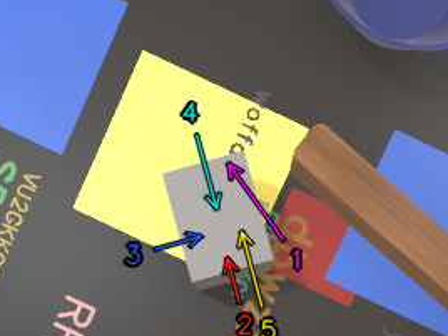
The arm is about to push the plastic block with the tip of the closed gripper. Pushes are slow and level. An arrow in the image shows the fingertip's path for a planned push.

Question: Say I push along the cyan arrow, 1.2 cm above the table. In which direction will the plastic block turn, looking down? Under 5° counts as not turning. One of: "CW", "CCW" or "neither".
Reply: neither

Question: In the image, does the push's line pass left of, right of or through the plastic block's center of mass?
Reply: Through it

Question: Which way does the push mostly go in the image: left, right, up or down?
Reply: down

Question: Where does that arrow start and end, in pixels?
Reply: From (196, 134) to (216, 208)
